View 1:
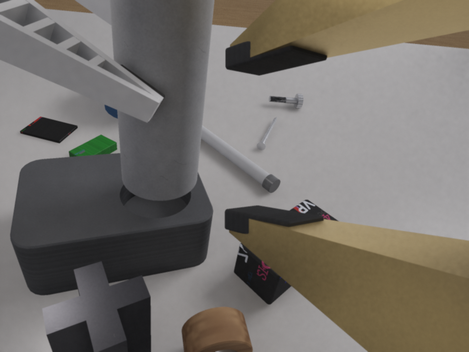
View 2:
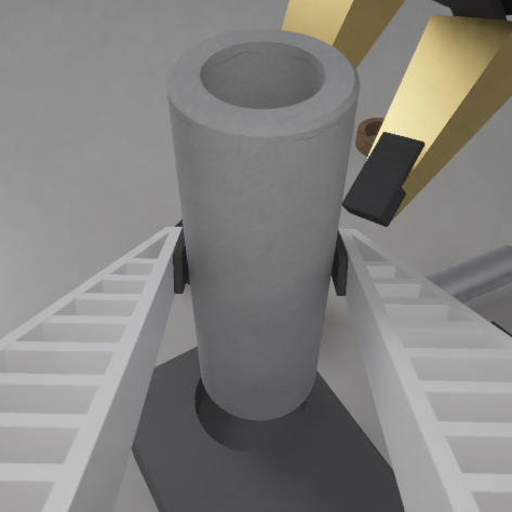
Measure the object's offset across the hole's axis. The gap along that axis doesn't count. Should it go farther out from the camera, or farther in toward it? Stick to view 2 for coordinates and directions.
Farther in toward the camera, 3.0 mm.

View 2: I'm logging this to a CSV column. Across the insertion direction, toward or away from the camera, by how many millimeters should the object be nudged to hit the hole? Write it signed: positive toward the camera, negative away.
3.0

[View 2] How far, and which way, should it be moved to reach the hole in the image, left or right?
2.5 mm left

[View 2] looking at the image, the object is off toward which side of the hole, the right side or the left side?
the right side
